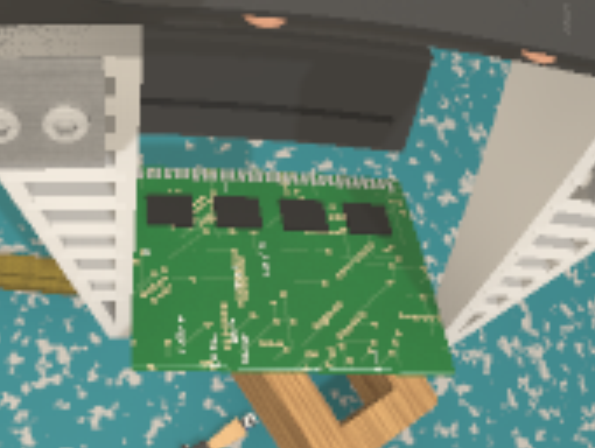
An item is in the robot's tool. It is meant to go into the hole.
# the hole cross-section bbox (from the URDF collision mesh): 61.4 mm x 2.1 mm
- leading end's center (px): [268, 173]
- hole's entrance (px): [268, 108]
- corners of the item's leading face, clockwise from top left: [135, 165], [395, 179], [393, 184], [134, 171]
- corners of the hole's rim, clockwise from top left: [138, 97], [392, 116], [390, 123], [138, 105]
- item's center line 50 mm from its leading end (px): [298, 359]
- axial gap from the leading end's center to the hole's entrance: 1.79 cm
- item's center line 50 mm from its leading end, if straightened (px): [294, 352]
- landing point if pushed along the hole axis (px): [260, 125]

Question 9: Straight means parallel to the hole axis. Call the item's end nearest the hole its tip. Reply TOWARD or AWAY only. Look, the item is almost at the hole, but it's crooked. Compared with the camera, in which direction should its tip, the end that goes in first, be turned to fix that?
AWAY

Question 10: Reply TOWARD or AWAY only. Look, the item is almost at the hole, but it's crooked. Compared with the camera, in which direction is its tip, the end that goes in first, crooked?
TOWARD

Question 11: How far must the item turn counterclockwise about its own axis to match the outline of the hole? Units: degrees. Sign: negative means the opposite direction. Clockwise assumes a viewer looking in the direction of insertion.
0

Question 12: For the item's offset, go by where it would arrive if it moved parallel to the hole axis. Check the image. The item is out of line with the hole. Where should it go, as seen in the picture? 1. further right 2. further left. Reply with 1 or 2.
1

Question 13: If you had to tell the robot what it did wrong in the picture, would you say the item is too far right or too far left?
I'd say it's too far left.

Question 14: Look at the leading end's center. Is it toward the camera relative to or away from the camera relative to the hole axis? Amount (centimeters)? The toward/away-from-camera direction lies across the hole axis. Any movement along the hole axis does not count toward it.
away, 0.48 cm

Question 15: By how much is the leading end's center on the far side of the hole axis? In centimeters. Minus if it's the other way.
0.48
